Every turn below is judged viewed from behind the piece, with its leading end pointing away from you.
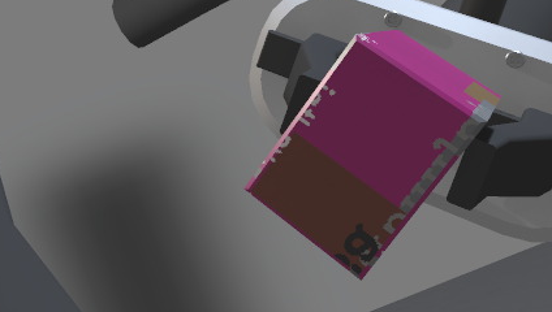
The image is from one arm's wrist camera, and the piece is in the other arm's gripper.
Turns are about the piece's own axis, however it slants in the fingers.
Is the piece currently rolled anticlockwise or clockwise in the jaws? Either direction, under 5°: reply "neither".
Anticlockwise
